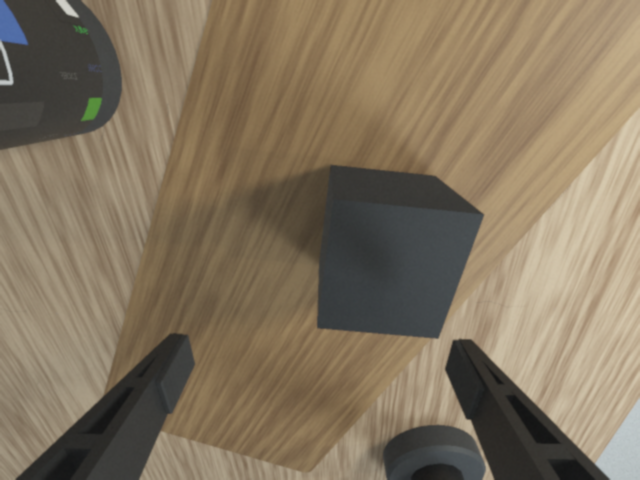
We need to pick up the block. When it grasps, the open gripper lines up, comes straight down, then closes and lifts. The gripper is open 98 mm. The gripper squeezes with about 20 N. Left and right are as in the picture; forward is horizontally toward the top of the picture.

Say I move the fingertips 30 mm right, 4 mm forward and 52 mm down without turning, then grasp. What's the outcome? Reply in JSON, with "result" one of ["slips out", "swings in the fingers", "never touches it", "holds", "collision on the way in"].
{"result": "holds"}

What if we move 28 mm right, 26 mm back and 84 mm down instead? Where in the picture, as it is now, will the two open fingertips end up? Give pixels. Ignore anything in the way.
[290, 281] and [437, 283]

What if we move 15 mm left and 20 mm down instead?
[177, 313] and [397, 317]

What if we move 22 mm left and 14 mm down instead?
[152, 323] and [383, 328]
